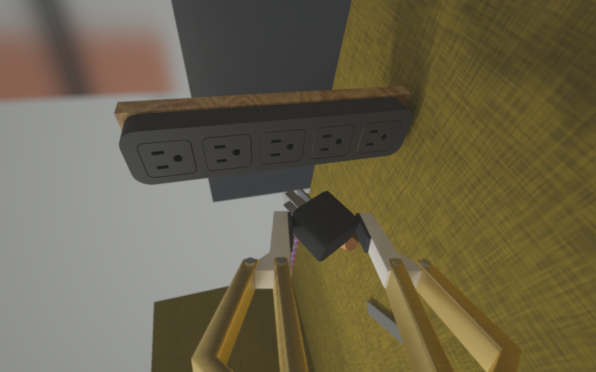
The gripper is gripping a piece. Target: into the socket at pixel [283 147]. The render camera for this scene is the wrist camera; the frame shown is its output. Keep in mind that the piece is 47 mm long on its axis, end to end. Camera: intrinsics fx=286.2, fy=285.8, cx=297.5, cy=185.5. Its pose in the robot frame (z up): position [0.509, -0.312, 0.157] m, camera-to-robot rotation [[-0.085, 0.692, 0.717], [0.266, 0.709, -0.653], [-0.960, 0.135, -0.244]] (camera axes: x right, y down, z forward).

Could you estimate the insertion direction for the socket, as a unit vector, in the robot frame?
[0.00, -1.00, 0.00]

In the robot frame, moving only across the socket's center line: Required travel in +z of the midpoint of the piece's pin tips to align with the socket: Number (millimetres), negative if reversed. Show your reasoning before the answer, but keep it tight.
Move right ≈ 4.9 mm, along [-0.30, 0.00, -0.95]
Move away from the camera ≈ -14.0 mm, along [0.95, 0.00, -0.30]
z: 4.9 × -0.95 + -14.0 × -0.3 = -0.5 mm
So: -0.5

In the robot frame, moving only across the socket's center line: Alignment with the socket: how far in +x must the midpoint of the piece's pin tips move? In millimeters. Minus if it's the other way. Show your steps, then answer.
Move right ≈ 4.9 mm, along [-0.30, 0.00, -0.95]
Move away from the camera ≈ -14.0 mm, along [0.95, 0.00, -0.30]
x: 4.9 × -0.3 + -14.0 × 0.95 = -14.8 mm
So: -14.8

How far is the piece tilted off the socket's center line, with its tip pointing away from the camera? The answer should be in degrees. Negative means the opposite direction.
-13

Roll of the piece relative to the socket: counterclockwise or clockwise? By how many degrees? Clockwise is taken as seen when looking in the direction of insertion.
0°

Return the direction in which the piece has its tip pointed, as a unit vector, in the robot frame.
[-0.07, -0.90, 0.43]

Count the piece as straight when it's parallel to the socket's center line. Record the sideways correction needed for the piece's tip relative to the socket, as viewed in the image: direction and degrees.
Right, 23°

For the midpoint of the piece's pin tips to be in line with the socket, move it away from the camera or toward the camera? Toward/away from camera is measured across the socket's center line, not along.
Toward

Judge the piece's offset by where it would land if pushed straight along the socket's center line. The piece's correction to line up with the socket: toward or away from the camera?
Toward

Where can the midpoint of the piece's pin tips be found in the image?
[292, 194]

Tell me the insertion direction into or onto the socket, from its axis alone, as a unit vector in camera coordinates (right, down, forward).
[-0.27, -0.71, 0.65]

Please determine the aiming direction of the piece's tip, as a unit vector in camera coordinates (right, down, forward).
[-0.65, -0.63, 0.43]

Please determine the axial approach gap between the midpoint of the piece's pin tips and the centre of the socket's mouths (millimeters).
33.9 mm

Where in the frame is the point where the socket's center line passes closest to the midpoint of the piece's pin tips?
[294, 179]

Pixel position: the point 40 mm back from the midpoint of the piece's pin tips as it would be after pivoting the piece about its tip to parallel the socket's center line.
[309, 241]

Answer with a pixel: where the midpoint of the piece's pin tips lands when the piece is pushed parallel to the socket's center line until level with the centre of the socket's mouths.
[281, 162]
